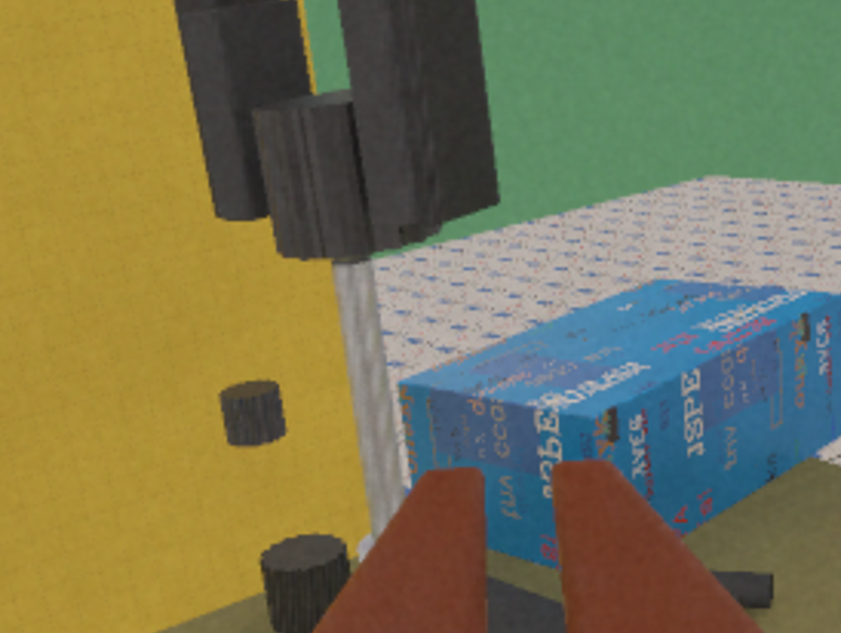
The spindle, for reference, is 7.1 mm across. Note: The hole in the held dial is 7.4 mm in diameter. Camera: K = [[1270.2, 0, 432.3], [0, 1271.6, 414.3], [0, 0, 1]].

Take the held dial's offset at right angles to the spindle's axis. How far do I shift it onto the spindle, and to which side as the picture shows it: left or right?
2 mm to the left
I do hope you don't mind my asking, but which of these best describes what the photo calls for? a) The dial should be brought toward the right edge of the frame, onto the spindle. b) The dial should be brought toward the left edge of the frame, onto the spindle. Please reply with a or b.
b
